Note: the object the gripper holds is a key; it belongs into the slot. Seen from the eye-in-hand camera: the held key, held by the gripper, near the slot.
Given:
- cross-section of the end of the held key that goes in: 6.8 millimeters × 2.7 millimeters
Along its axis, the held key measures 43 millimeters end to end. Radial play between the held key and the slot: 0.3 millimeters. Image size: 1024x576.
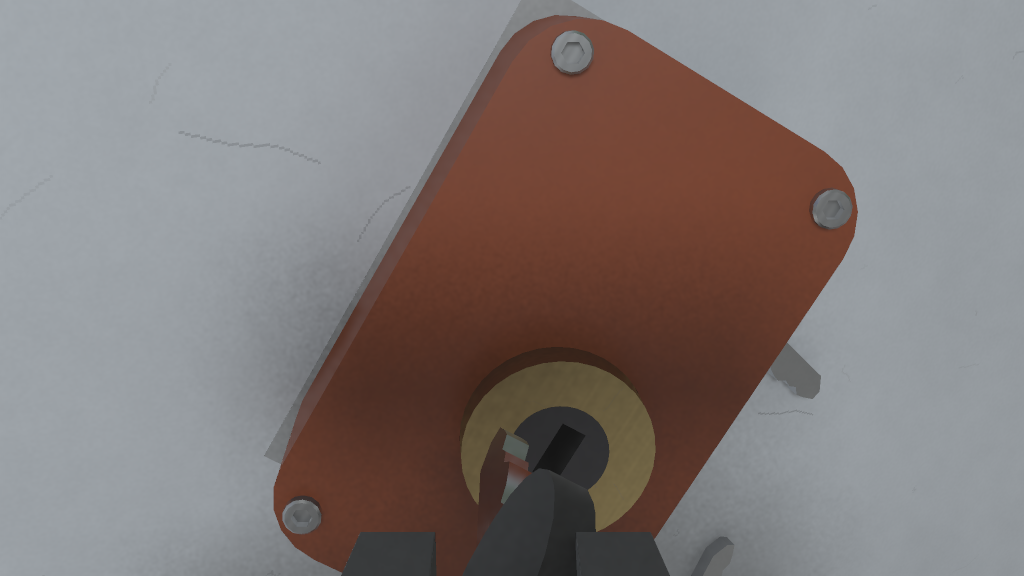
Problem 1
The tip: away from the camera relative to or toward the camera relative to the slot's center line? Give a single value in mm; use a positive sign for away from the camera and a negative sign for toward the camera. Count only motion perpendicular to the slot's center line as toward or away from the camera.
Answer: -9
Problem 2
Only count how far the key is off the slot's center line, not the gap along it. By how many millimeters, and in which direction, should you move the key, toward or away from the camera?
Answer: 9 mm away from the camera
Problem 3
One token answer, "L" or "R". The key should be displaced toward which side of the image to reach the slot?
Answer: R
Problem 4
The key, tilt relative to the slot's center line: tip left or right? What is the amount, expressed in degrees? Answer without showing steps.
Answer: 4° right
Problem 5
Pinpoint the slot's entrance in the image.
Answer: (558, 453)
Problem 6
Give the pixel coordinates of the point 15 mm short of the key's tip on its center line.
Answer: (506, 505)
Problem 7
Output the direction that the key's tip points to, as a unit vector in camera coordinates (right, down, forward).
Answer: [0.00, -0.28, 0.96]
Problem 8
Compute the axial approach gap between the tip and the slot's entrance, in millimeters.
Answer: 13
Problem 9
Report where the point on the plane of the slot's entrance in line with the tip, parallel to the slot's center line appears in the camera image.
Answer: (499, 396)
